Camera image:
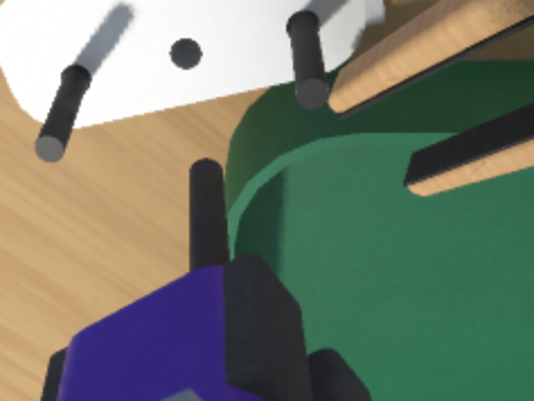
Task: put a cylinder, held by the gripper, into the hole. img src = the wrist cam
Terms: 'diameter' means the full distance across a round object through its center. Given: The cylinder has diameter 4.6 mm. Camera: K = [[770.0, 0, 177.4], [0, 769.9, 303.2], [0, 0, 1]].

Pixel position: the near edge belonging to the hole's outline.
(187, 38)

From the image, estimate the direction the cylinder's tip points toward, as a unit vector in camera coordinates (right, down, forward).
[0.01, -0.63, 0.78]

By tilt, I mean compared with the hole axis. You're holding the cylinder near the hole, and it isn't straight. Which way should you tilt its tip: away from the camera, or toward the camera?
toward

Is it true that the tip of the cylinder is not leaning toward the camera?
Yes

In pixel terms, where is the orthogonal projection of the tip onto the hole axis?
(168, 170)

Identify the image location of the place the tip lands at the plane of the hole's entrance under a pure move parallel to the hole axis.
(215, 55)

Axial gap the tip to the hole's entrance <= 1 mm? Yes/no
no

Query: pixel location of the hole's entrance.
(185, 54)

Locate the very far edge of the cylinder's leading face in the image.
(204, 188)

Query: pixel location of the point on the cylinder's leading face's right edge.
(223, 174)

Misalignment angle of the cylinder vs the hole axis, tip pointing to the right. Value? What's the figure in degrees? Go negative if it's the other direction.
-3

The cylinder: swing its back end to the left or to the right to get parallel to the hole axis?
left

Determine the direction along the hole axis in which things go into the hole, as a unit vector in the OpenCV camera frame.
[0.07, -0.66, 0.75]

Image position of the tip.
(206, 173)

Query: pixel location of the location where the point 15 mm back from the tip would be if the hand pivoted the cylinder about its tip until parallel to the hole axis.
(200, 240)

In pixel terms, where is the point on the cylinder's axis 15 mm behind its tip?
(208, 236)
